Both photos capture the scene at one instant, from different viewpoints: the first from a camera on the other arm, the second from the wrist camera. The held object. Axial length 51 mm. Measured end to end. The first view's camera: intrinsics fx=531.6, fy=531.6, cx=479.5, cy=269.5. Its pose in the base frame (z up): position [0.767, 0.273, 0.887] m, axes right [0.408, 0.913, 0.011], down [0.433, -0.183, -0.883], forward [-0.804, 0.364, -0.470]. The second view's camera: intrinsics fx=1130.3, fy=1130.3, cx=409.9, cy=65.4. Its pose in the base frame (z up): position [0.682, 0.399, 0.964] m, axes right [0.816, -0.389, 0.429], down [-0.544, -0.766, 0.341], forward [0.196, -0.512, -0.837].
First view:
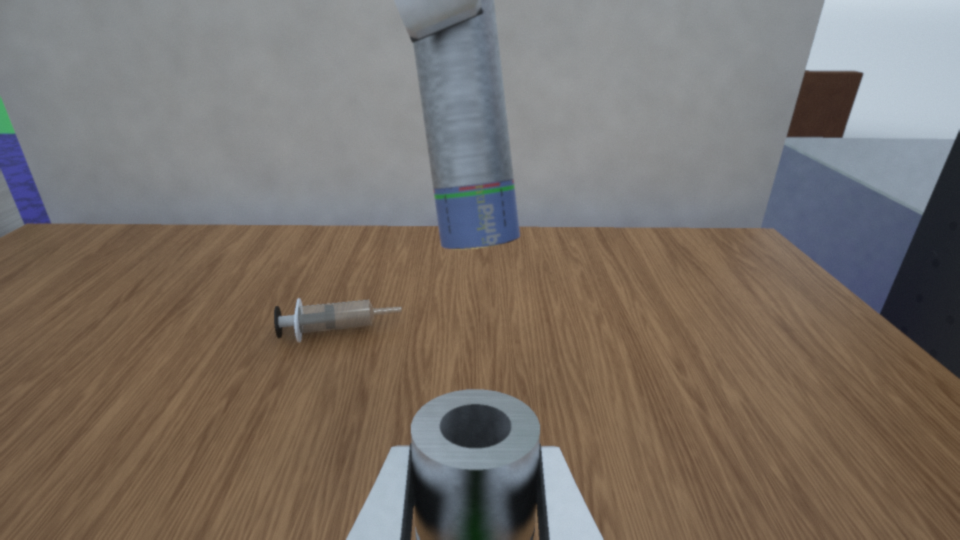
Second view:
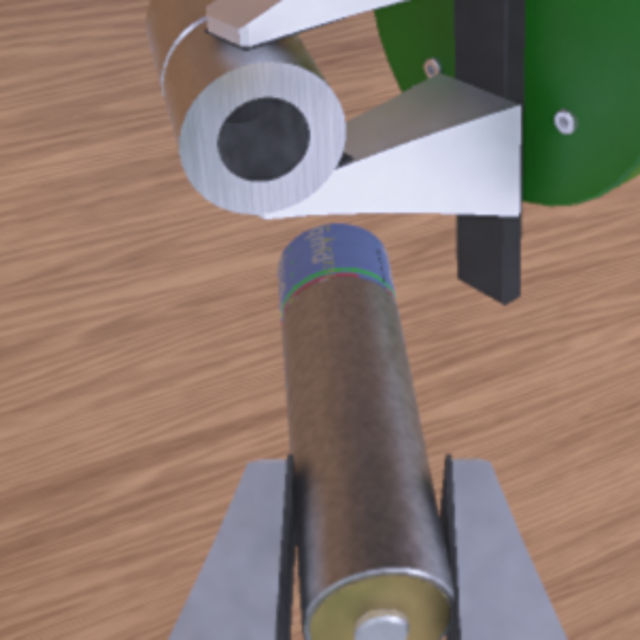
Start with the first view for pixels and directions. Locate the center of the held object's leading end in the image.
(480, 242)
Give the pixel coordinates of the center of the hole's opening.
(475, 424)
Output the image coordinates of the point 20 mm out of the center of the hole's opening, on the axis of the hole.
(476, 339)
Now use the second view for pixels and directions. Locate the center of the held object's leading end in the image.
(333, 265)
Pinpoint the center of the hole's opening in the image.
(264, 140)
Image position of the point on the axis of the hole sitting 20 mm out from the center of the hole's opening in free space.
(290, 199)
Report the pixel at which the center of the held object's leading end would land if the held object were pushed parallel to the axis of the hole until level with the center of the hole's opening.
(273, 134)
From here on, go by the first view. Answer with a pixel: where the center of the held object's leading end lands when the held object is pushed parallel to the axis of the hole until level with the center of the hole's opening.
(479, 429)
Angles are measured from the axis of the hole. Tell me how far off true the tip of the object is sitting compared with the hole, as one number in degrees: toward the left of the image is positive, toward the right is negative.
-7°
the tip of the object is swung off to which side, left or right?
right
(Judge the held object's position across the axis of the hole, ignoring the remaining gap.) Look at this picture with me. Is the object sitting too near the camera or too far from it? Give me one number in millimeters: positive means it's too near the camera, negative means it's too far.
+1.5 mm
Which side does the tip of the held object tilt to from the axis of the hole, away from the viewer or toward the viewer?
toward
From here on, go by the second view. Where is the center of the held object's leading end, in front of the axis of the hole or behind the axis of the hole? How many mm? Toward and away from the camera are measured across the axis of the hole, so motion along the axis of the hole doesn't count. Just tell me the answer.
in front, 0.3 mm
